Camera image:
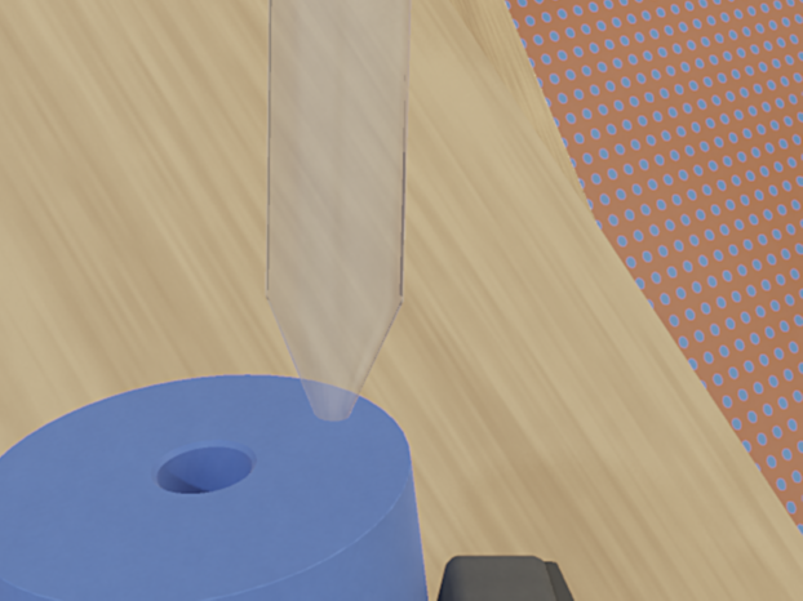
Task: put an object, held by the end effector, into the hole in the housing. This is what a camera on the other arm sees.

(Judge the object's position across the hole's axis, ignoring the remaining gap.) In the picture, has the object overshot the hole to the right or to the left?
It has overshot to the right.

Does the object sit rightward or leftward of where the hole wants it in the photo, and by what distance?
Rightward, 10.8 mm

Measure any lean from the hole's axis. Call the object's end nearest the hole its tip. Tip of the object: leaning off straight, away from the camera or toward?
Toward

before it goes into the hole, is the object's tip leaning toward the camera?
yes

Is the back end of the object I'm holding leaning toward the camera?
No.

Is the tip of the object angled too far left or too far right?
Too far left

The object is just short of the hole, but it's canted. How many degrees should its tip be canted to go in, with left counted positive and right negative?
-9°

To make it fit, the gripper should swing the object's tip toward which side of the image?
Right

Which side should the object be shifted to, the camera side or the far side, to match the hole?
The far side, 31.7 mm.

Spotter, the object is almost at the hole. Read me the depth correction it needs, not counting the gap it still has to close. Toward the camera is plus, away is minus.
-31.7 mm

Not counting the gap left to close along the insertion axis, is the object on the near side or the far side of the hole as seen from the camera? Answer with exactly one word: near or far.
near
